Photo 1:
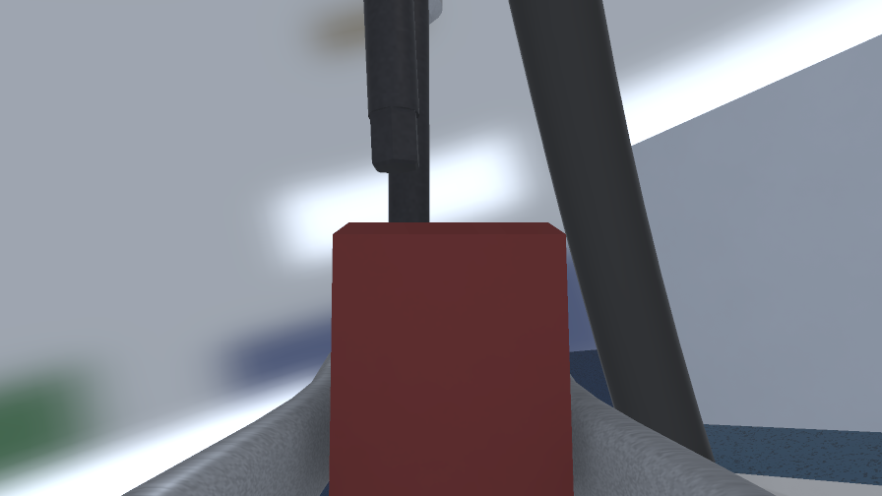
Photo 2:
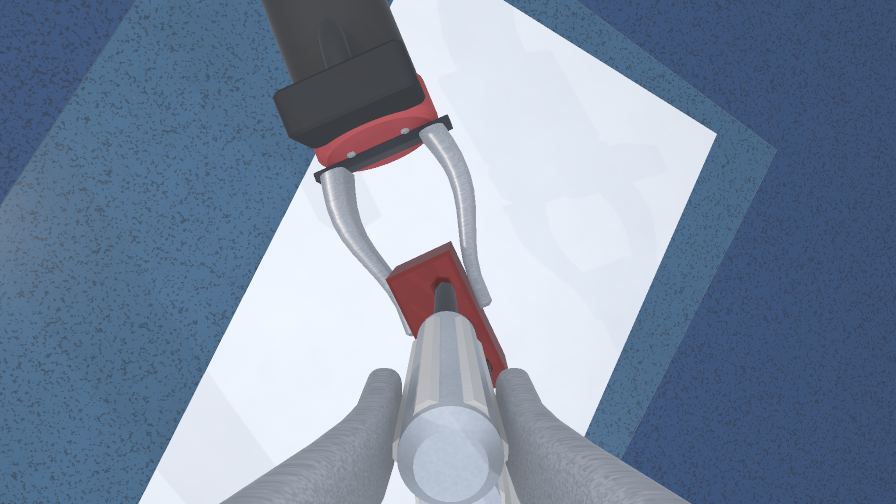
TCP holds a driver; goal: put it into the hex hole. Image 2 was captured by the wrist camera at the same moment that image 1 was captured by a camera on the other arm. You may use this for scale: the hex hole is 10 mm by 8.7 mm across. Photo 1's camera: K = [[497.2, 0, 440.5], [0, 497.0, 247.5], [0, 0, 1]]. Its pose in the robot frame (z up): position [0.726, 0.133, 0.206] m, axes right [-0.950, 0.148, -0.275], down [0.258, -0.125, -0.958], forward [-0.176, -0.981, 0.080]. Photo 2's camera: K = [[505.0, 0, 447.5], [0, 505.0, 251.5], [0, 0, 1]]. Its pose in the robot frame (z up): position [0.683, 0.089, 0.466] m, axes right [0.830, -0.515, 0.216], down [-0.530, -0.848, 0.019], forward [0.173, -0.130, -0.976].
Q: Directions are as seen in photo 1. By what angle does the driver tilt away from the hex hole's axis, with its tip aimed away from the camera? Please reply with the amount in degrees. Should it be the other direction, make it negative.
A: 0.0

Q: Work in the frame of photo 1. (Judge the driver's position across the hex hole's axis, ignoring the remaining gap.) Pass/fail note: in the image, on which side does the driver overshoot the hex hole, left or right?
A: Left

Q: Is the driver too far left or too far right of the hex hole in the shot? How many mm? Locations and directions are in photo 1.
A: Left, 2 mm

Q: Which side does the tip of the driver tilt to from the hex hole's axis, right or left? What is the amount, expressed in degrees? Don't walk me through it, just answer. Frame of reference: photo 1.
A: 2.7 degrees right
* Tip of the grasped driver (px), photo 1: [396, 168]
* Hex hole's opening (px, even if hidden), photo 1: [407, 233]
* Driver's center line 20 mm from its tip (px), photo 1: [391, 64]
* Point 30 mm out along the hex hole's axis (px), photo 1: [407, 74]
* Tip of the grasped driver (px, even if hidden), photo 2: [445, 290]
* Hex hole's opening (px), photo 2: [442, 287]
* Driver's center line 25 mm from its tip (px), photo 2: [445, 301]
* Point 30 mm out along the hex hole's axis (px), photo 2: [439, 300]
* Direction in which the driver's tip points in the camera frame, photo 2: [-0.01, -0.11, 0.99]
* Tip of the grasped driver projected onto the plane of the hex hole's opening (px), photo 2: [446, 285]
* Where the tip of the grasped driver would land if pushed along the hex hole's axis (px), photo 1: [396, 233]
